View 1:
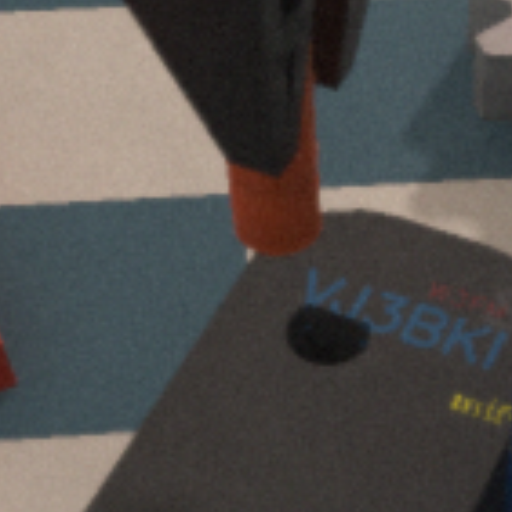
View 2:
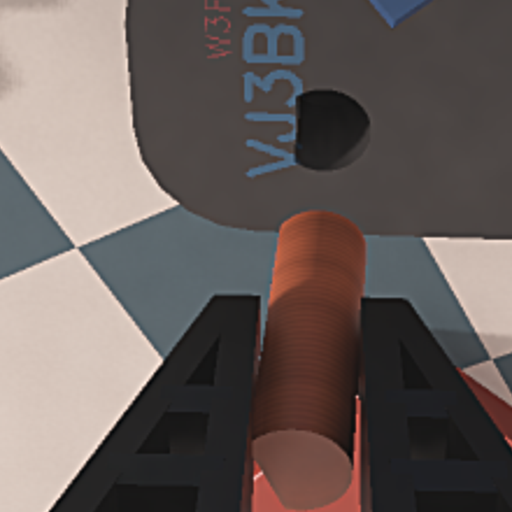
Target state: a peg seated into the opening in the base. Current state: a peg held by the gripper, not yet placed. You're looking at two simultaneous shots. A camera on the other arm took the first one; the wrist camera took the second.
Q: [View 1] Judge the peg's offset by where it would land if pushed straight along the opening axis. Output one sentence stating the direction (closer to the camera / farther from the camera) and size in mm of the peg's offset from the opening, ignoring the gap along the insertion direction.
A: The peg is 2 mm farther from the camera.

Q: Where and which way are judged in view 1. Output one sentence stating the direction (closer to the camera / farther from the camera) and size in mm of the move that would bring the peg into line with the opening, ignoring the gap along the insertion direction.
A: Move it 2 mm closer to the camera.

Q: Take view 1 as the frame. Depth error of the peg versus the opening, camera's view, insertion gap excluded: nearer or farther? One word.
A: farther

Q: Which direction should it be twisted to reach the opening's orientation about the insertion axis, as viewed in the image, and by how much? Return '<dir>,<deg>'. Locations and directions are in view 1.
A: clockwise,24

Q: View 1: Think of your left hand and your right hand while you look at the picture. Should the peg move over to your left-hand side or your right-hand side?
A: It should move over to the right-hand side.

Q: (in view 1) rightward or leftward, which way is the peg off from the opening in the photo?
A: leftward
